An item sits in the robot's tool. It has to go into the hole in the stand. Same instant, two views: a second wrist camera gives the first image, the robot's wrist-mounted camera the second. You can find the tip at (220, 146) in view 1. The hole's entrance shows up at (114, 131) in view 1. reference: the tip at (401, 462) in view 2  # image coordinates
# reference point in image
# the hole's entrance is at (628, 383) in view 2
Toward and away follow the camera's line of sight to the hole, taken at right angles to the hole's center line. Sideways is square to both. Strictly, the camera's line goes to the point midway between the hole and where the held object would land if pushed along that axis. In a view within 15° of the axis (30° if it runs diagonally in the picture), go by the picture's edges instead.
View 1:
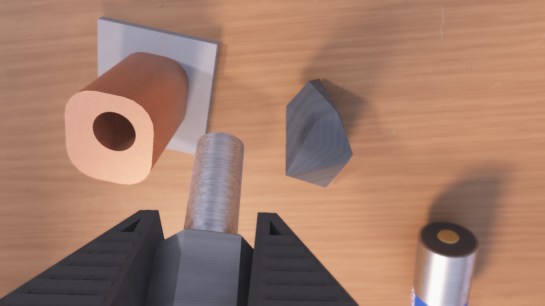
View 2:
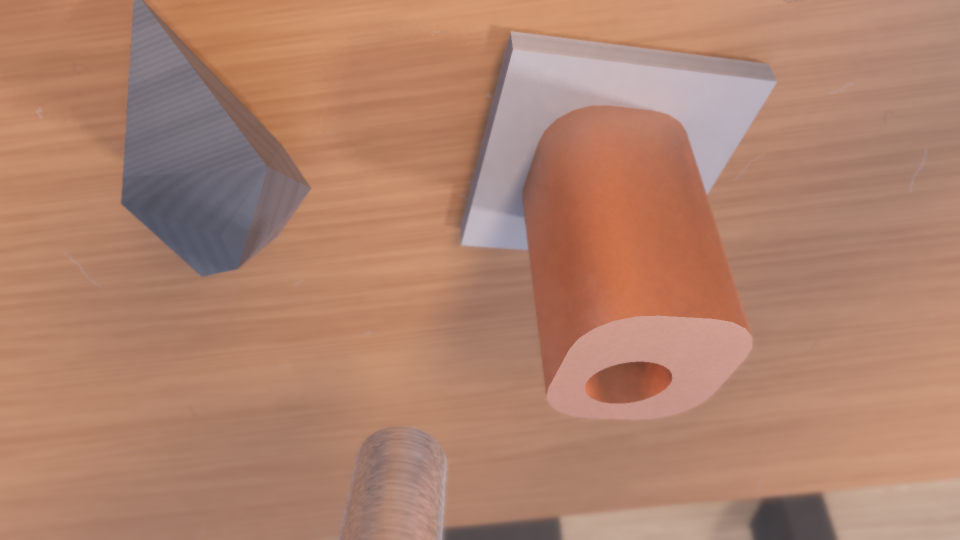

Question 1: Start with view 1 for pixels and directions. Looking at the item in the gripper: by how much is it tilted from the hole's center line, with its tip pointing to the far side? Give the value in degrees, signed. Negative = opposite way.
-21
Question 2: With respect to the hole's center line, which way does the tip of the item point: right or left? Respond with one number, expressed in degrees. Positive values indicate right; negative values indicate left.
-18
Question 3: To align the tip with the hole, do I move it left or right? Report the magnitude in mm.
left, 29.3 mm
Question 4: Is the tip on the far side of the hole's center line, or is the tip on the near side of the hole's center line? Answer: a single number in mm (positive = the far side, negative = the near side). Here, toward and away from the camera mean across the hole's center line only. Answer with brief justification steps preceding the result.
View 1: tip at (220, 146), hole at (114, 131)
View 2: tip at (401, 462), hole at (628, 383)
Let g be the gap along the axis, d the offset away from view 1's camera, and s the offset to the right in view 1
s ≈ 29.3 mm
In view 1 it looks -16.7 mm out along the axis: 0.58 g + 0.8 d - 0.14 s = -16.7
In view 2 it looks 6.3 mm out along the axis: 0.89 g - 0.29 d - 0.35 s = 6.3
Solving: g = 10.9 mm, d = -23.6 mm
Answer: -23.6
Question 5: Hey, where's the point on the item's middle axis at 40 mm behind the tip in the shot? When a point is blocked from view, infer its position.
(205, 279)
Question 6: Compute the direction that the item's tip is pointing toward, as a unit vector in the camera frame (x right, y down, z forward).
[0.03, -0.83, 0.56]
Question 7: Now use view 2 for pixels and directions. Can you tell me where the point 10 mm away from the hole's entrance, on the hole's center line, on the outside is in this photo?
(639, 440)
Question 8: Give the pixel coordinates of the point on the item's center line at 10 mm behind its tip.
(395, 508)
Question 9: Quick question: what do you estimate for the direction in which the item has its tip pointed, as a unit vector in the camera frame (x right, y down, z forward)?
[0.00, -0.44, 0.90]
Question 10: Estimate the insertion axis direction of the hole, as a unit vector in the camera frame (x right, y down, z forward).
[-0.06, -0.80, 0.60]
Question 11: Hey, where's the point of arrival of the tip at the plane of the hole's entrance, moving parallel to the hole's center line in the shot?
(402, 401)
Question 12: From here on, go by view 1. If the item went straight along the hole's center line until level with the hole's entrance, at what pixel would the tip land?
(227, 131)
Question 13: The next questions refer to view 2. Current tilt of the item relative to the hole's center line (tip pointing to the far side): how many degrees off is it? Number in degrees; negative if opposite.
27
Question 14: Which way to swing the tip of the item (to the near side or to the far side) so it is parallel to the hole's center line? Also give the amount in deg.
near side, 27°
